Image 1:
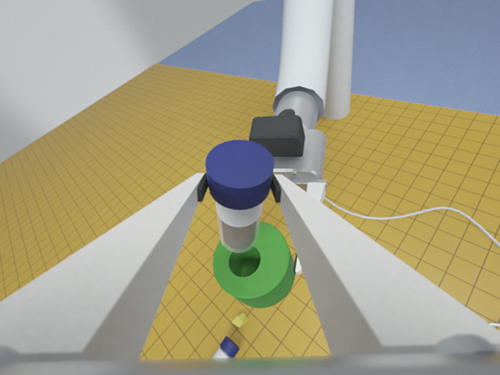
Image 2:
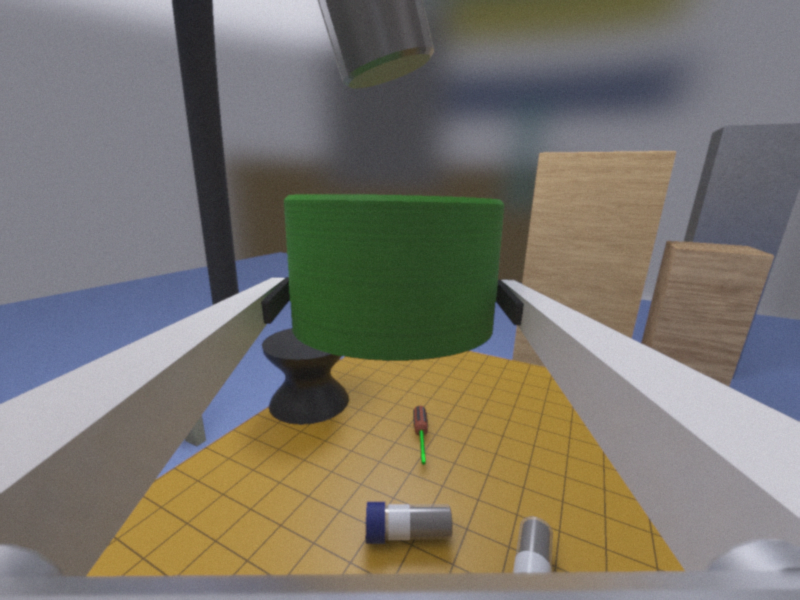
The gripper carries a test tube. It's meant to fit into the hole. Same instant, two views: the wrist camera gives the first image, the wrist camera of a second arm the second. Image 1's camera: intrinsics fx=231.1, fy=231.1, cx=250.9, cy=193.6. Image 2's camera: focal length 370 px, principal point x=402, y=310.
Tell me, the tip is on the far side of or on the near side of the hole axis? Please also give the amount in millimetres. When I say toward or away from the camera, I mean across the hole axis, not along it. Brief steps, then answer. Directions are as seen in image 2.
Image 2: tip at x=389, y=72, hole at x=404, y=198
Image 1: tip at x=238, y=235, hole at x=244, y=260
Let g be the gap along the axis, d the offset away from image 2's camera, and s the offset to the right in image 2
s ≈ -4.2 mm
In image 2 it looks 28.5 mm out along the axis: 1.0 g - 0.02 d = 28.5
In image 1 it looks 6.9 mm across the axis (right is positive): -0.81 d - 0.58 s = 6.9
Solving: g = 28.4 mm, d = -5.5 mm
So: 5.5 mm to the near side

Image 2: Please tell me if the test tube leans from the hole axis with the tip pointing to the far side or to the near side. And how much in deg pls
6 deg to the far side

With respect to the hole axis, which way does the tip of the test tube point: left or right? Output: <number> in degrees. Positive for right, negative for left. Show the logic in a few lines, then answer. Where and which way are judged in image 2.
Tip at x=389, y=72
10 mm back along its center line: x=376, y=22
If it were straight, that would be at x=389, y=22
The difference has a component of 13.6 px left
At about 4.4 px/mm, that's 13.6 / 4.4 = 3.1 mm
Its tail end leans asin(3.1 / 10) = 18° that way, so its tip points right
So: 18

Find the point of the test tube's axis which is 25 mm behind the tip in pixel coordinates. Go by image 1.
x=239, y=213

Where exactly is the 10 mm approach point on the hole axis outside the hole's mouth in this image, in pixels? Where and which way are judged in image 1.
x=239, y=254

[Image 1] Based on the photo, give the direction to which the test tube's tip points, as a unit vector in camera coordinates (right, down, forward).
[-0.05, 0.61, 0.79]

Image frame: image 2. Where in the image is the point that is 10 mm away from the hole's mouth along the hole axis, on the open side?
x=404, y=159

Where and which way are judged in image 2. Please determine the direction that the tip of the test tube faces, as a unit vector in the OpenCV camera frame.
[0.29, 0.89, 0.36]

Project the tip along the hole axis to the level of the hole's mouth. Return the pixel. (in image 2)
x=388, y=198

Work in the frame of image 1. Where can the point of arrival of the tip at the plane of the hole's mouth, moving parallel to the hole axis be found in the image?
x=251, y=253

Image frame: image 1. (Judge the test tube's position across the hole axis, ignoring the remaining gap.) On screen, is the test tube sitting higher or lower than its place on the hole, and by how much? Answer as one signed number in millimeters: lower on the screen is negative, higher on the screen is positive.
+4.3 mm

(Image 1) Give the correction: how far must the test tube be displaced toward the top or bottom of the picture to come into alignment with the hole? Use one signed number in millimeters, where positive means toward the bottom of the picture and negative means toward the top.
+4.3 mm
